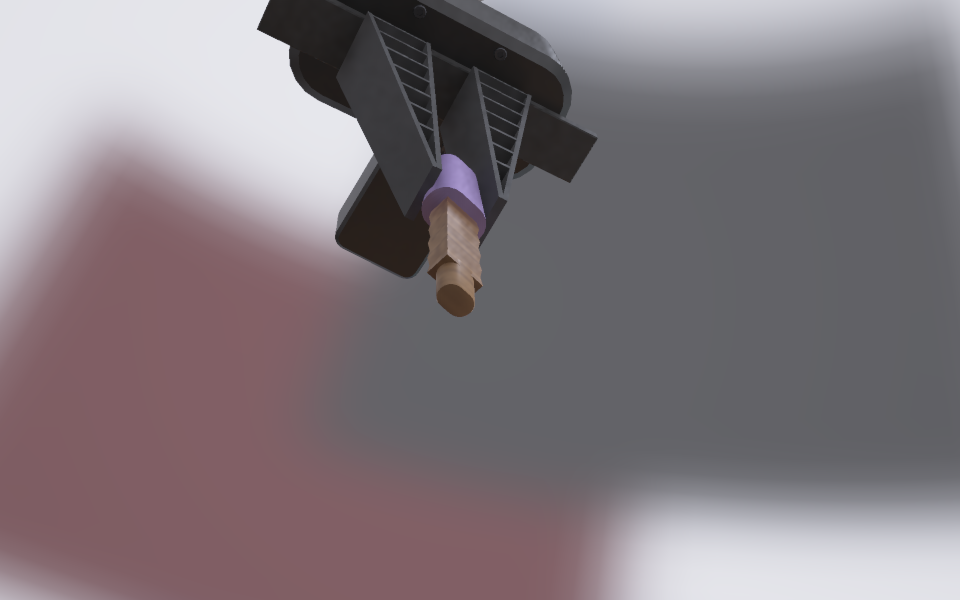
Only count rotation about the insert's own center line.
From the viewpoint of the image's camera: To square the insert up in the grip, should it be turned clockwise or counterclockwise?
counterclockwise
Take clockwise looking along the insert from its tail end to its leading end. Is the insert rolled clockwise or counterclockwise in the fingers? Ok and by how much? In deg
17° counterclockwise
